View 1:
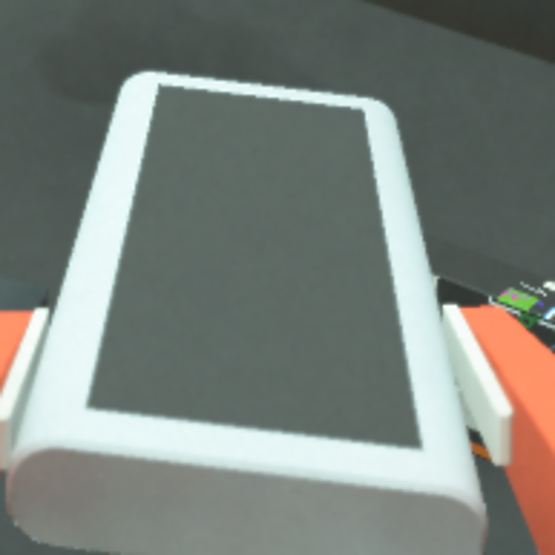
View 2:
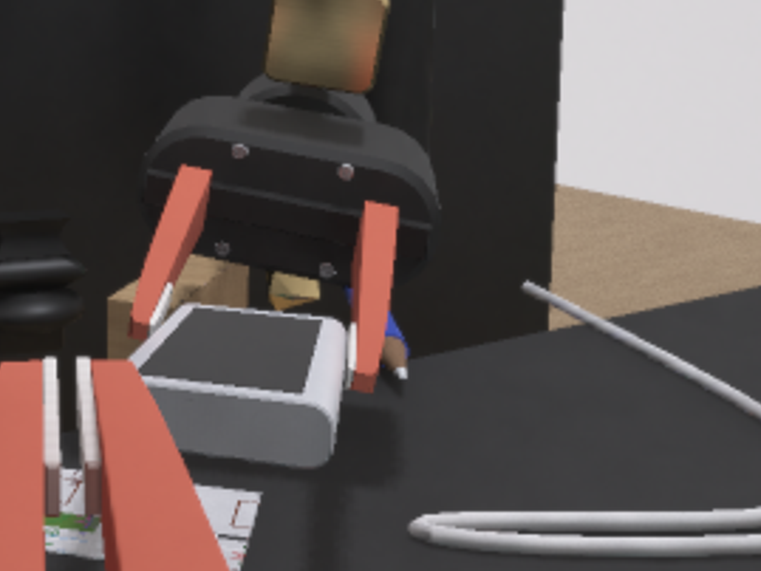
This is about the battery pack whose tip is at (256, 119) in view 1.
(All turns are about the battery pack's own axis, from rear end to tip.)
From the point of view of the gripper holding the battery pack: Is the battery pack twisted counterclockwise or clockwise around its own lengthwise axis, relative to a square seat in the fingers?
Clockwise
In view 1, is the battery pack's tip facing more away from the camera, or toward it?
Away
